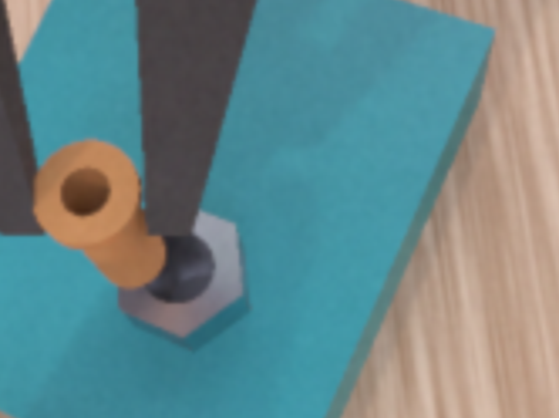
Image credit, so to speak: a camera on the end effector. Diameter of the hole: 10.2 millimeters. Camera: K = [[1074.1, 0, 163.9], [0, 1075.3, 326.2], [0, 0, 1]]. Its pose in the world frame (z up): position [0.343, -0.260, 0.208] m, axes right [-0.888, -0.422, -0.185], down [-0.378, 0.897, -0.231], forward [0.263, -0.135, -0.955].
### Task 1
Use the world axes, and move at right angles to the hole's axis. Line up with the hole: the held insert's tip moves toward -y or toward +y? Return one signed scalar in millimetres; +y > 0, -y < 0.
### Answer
-2

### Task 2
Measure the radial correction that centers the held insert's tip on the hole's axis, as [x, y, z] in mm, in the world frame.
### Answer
[-4.5, -2.0, 0.0]

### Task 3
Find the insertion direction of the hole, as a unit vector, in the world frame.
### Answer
[0.00, 0.00, -1.00]

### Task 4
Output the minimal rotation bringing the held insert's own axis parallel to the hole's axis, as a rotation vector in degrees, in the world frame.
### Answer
[0, 0, 0]

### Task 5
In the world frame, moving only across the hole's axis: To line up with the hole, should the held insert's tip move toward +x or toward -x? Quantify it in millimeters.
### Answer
4 mm -x
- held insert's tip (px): [131, 254]
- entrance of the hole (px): [177, 267]
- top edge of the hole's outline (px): [177, 231]
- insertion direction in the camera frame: [0.18, 0.23, 0.96]
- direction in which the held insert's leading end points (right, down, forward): [0.18, 0.23, 0.96]
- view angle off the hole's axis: 19 degrees
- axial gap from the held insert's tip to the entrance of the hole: 6 mm
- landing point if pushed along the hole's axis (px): [141, 268]
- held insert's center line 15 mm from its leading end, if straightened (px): [103, 216]
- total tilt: 0 degrees
